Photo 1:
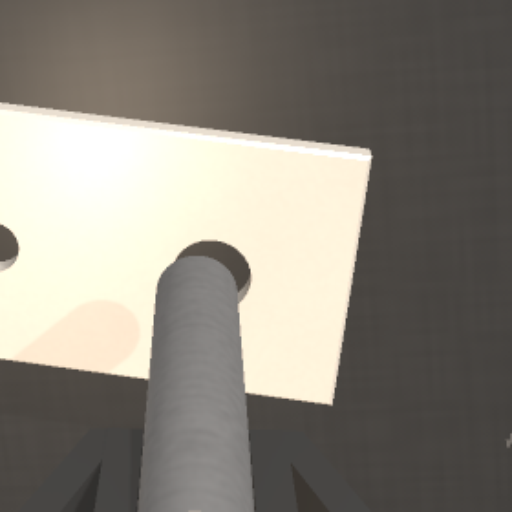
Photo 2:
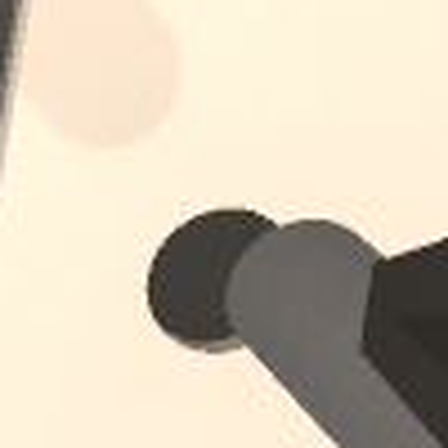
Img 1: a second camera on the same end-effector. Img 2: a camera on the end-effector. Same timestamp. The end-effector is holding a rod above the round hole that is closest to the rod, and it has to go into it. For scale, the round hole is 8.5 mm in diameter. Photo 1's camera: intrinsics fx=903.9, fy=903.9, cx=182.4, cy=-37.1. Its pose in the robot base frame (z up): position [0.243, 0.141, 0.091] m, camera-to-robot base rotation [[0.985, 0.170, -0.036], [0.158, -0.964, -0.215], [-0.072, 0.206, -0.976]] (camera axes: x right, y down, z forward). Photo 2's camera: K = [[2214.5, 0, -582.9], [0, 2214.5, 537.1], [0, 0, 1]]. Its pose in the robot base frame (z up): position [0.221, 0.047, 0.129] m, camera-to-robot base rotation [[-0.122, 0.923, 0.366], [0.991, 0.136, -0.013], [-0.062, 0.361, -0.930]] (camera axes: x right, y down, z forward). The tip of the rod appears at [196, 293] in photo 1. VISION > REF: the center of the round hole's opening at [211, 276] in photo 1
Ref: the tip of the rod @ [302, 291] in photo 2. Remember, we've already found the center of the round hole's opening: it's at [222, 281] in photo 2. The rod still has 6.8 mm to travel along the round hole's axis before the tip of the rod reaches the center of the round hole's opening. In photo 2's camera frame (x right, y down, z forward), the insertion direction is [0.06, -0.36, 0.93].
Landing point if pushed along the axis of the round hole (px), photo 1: [200, 256]

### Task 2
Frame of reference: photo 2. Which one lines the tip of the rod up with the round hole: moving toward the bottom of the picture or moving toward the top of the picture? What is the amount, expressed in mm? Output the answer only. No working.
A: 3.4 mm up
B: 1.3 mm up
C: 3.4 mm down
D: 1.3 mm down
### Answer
D

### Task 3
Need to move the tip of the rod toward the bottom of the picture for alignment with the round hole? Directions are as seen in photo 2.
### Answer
Yes

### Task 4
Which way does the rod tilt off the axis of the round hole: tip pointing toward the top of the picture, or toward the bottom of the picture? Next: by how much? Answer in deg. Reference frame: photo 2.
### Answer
Up, 3 deg

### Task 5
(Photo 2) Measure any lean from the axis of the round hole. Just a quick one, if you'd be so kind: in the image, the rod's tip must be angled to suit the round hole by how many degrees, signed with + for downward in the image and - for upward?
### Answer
+3°
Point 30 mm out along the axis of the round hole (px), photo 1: [194, 496]
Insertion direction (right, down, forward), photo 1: [0.07, -0.21, 0.98]

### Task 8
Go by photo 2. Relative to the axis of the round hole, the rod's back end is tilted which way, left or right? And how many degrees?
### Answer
Right, 1 deg
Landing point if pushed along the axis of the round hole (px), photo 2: [265, 260]
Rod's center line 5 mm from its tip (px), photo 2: [333, 321]
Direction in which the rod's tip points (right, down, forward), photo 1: [0.02, -0.19, 0.98]
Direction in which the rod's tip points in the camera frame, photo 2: [0.04, -0.41, 0.91]

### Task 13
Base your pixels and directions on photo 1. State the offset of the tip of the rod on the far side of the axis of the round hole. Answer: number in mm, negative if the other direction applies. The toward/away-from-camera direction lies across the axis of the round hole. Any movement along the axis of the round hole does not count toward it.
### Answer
-2.2

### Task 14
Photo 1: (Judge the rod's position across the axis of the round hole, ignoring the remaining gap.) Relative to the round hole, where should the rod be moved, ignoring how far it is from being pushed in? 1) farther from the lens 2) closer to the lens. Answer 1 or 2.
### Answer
1
